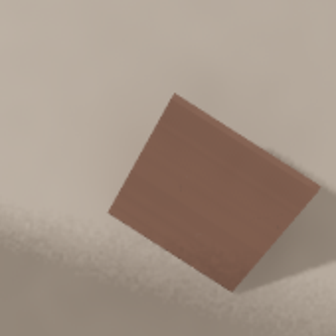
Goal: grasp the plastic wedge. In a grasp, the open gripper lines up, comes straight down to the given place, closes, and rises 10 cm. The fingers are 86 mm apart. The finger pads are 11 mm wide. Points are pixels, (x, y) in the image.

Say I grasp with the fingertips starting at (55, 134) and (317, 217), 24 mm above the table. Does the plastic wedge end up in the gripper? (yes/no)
yes
